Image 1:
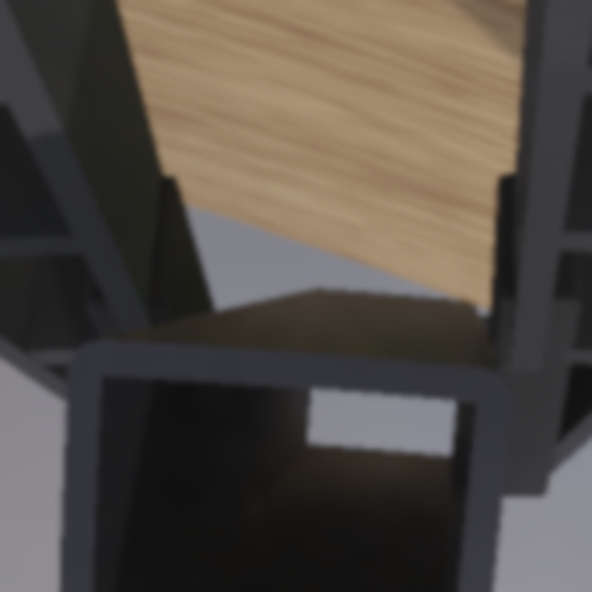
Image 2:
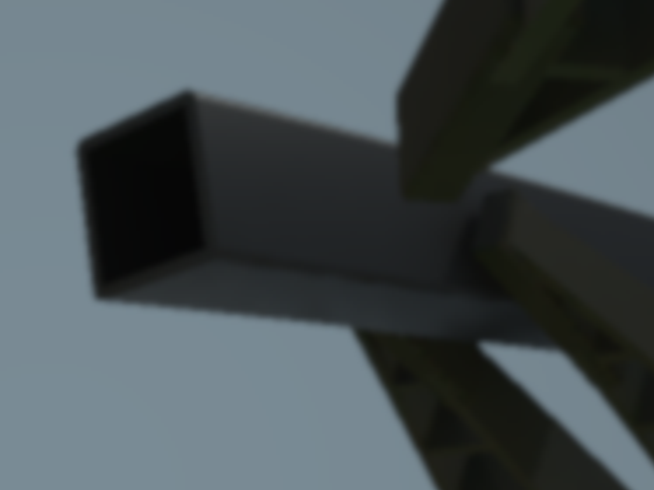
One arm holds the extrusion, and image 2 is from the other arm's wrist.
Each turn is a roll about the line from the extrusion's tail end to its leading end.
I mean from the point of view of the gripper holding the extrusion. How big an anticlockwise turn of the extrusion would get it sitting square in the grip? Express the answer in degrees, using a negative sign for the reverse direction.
+5
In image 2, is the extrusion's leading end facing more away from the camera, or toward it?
toward
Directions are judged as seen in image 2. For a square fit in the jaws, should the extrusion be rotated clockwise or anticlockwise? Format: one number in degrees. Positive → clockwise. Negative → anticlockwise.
+5
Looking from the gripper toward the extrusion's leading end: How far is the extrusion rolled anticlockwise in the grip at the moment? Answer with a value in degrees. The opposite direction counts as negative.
-5
